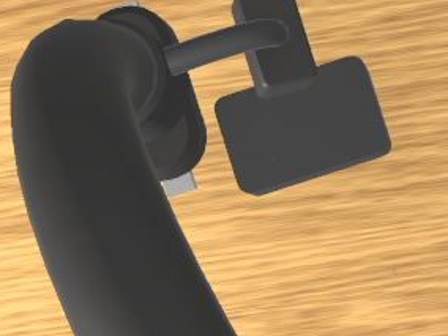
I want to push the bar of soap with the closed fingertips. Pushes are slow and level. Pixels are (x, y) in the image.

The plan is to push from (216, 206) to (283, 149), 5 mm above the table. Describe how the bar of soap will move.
It slides along with almost no turn.
